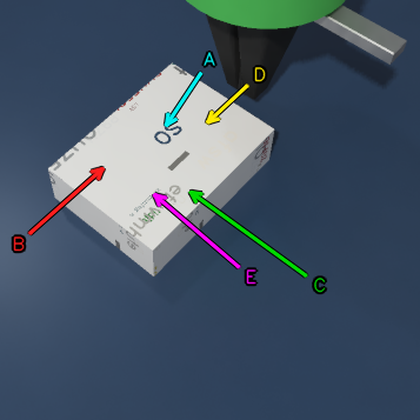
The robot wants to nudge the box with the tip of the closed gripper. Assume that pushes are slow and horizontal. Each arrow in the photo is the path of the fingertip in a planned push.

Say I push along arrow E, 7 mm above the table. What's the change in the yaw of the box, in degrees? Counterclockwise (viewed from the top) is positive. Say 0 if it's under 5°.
-15
